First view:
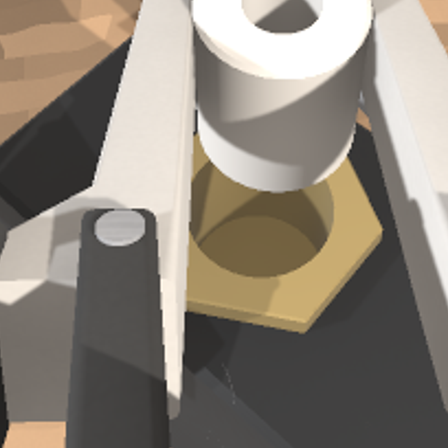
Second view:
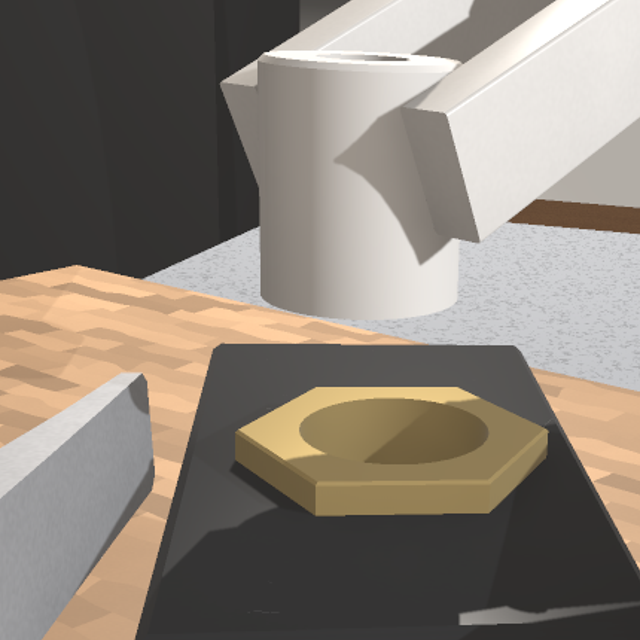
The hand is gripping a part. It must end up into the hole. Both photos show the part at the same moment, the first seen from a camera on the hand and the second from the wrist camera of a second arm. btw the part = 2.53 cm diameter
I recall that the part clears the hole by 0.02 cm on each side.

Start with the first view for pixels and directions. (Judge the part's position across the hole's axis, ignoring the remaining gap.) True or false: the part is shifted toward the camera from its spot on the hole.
False

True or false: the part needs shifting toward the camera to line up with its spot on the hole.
True

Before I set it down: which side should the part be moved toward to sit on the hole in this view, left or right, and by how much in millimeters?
Left, 2.1 millimeters

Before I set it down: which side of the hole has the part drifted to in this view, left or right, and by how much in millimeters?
Right, 2.1 millimeters
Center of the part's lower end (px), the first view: (276, 121)
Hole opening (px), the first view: (259, 206)
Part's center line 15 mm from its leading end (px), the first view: (278, 65)
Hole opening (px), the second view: (394, 428)
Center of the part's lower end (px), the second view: (360, 293)
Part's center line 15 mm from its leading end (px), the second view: (361, 177)
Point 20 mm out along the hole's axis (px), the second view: (398, 285)
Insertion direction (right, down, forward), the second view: [-0.05, 0.95, 0.31]
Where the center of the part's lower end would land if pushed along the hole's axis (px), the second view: (358, 432)
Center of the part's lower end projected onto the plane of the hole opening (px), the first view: (272, 183)
